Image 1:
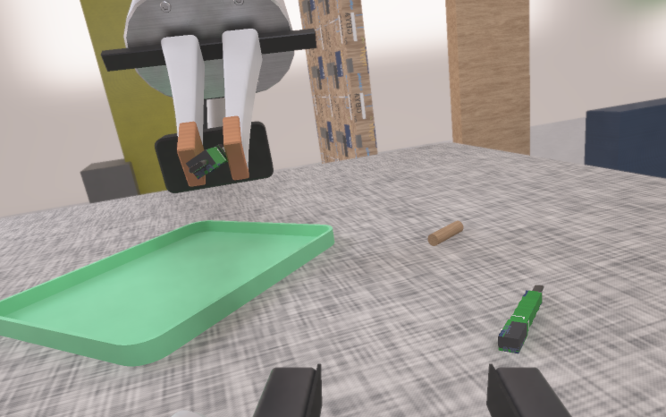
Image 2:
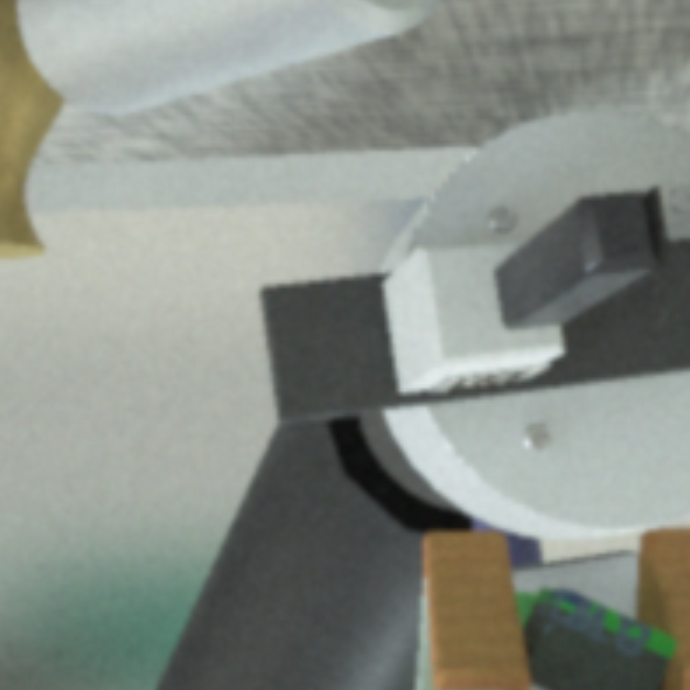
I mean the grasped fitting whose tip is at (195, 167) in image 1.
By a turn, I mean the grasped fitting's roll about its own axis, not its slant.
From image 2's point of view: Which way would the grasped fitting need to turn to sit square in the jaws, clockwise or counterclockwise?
Counterclockwise

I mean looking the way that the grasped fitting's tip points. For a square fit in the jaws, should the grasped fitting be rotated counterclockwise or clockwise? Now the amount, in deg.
26.0° counterclockwise

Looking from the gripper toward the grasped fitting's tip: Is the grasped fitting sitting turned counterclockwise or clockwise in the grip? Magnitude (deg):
26.0° clockwise

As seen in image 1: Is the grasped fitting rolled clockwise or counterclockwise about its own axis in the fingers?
Counterclockwise
